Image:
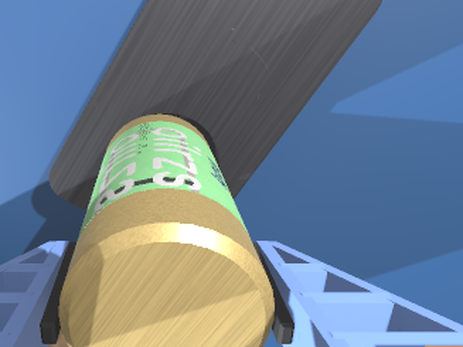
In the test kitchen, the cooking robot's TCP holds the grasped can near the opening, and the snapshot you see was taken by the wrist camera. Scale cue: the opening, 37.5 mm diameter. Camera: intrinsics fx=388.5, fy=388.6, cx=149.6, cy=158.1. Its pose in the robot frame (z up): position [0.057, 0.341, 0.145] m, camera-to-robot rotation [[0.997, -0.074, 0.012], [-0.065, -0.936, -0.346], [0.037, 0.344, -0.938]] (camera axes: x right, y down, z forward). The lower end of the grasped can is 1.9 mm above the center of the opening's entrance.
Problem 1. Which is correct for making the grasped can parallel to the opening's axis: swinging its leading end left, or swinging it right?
Left
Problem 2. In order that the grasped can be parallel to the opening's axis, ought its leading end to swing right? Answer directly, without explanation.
No
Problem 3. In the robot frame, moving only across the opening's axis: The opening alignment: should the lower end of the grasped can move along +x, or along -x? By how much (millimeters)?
+x, 2.2 mm
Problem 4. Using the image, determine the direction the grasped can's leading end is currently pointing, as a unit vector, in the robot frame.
[0.04, 0.00, -1.00]
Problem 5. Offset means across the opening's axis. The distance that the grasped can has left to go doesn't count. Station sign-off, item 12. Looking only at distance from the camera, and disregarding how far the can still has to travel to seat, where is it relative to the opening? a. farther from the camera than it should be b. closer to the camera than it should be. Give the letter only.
b
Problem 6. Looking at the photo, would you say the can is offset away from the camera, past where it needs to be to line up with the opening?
No
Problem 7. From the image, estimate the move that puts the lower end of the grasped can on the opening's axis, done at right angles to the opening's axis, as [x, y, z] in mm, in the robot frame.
[2.2, -1.8, 0.0]
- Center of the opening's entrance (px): [164, 167]
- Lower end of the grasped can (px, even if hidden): [158, 164]
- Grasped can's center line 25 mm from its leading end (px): [160, 198]
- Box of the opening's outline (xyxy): [109, 113, 219, 216]
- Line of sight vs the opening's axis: 22 degrees
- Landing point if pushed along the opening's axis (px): [157, 162]
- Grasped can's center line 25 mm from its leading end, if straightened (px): [163, 197]
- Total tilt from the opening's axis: 2 degrees
